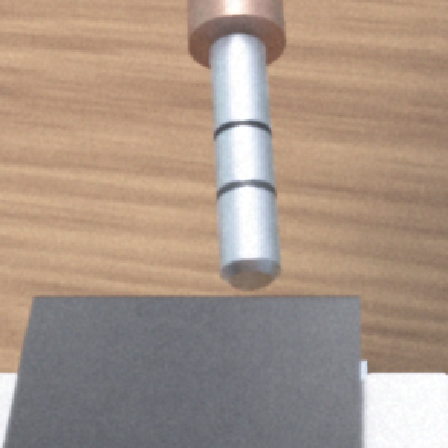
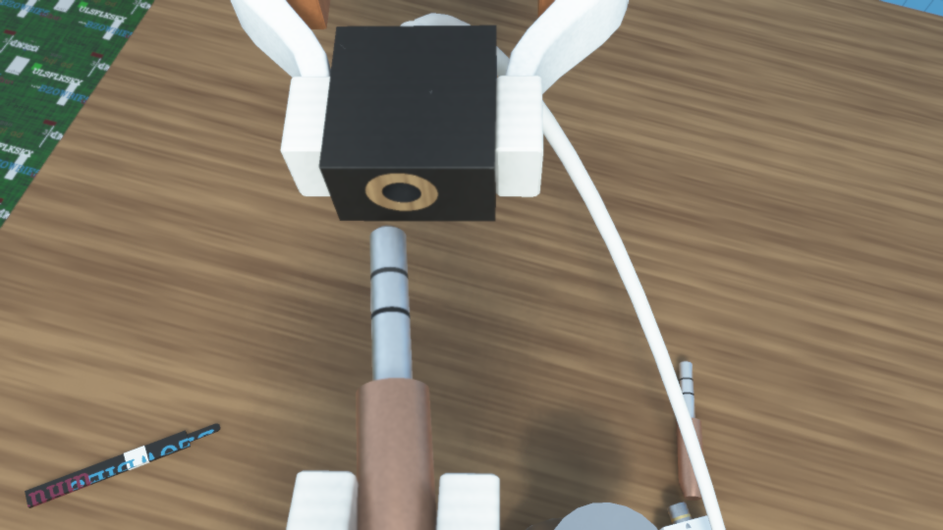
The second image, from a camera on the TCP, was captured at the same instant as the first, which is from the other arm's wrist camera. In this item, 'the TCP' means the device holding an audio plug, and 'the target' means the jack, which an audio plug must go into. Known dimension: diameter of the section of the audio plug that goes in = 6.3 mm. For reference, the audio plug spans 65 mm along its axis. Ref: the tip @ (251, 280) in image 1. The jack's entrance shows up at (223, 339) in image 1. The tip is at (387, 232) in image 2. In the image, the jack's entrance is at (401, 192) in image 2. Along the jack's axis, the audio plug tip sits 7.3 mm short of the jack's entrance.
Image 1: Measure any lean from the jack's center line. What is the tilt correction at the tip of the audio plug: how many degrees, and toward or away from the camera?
5° toward the camera

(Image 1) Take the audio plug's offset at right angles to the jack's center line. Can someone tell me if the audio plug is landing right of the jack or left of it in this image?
It's landing right of it.

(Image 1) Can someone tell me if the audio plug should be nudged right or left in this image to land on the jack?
It should be nudged left.

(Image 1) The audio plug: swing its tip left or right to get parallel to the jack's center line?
left

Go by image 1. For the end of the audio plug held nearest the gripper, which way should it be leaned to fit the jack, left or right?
right

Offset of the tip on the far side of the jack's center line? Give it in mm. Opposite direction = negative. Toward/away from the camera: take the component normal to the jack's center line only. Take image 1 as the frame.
1

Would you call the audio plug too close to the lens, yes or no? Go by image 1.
No

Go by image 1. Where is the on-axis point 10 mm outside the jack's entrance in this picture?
(230, 250)

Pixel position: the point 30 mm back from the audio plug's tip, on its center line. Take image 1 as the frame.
(237, 44)

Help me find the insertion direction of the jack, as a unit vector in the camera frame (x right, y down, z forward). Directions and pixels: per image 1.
[0.00, 0.74, -0.67]

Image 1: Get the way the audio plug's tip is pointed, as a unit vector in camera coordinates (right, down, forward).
[0.11, 0.79, -0.60]

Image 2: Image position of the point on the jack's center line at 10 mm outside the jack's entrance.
(398, 242)

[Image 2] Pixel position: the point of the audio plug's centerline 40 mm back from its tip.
(394, 454)

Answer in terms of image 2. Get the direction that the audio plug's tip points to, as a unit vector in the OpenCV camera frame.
[-0.08, -0.85, 0.51]

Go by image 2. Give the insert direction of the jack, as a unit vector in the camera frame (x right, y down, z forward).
[0.02, -0.90, 0.43]

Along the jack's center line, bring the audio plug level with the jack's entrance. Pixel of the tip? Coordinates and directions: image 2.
(390, 196)

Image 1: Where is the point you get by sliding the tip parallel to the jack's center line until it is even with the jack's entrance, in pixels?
(246, 346)
